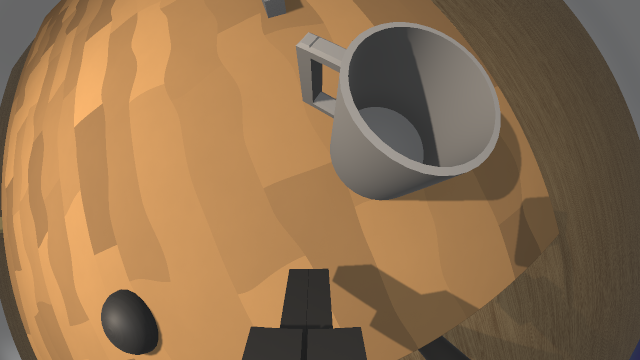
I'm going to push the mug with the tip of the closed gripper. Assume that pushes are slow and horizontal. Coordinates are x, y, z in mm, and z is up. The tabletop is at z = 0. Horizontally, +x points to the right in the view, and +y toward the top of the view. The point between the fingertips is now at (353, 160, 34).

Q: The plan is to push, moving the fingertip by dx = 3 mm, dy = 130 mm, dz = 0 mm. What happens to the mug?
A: It slides, and turns clockwise by about 30° (seen from above).

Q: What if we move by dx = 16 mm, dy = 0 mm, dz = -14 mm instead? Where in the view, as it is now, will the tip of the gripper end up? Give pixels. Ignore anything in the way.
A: (335, 271)

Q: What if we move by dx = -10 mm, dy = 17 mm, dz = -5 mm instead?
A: (292, 246)
